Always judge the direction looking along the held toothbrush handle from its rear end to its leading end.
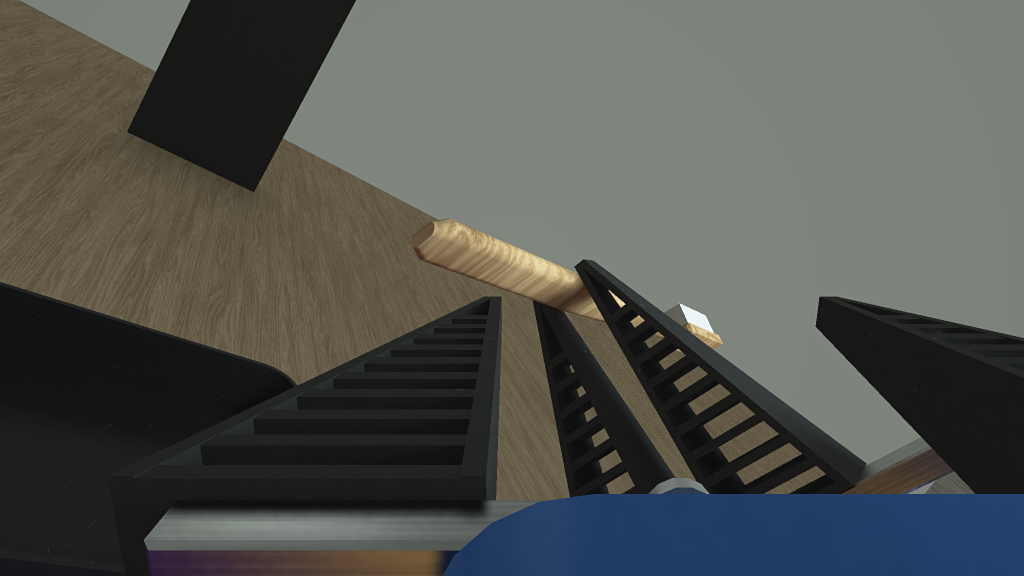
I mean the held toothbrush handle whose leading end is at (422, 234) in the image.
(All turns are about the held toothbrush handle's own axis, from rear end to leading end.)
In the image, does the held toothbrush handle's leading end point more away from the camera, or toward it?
Toward
